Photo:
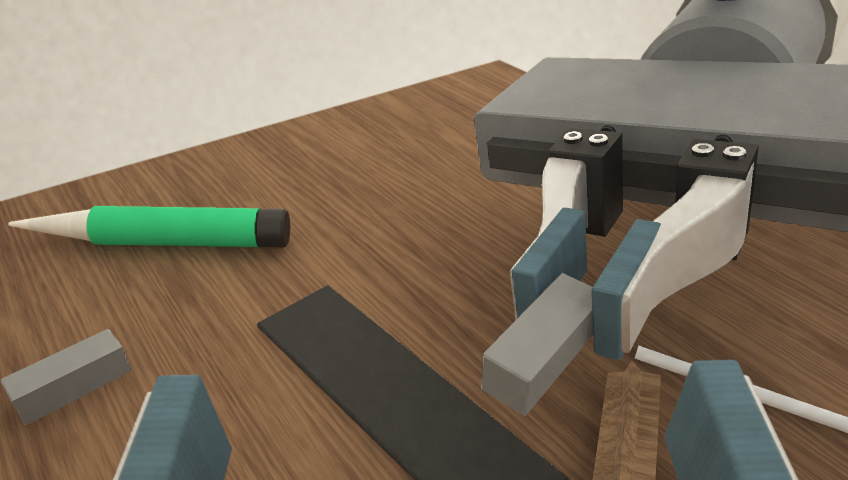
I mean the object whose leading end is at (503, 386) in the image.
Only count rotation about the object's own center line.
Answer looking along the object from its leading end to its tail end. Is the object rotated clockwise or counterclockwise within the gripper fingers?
Clockwise

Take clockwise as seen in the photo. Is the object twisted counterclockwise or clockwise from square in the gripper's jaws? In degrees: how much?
Clockwise, 11°

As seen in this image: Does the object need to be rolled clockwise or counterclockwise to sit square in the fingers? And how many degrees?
Counterclockwise, 11°

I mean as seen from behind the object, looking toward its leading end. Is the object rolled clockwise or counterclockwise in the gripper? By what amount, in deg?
Counterclockwise, 11°

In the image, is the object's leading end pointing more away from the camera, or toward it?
Toward
